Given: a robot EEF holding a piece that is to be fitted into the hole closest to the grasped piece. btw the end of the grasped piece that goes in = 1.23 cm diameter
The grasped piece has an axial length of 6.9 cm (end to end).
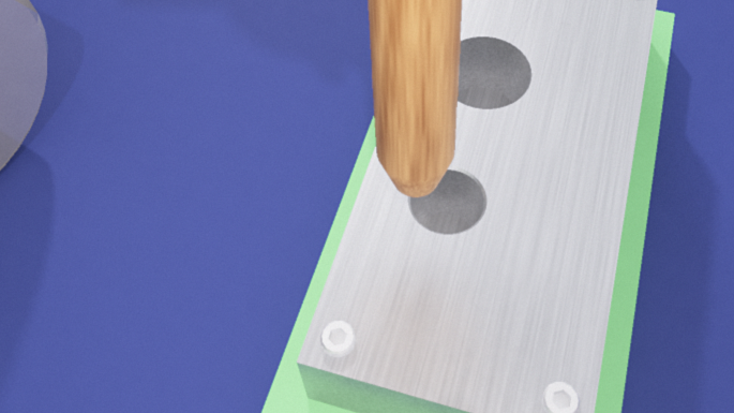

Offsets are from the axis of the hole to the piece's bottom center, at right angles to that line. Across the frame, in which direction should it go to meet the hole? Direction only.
right
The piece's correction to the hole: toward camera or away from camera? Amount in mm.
Away from camera, 8.5 mm.
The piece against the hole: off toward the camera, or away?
toward the camera
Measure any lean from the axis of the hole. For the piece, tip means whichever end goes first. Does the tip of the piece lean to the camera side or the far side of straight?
It leans to the camera side, by 8°.
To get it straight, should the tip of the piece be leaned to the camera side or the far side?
Lean it 8° to the far side.
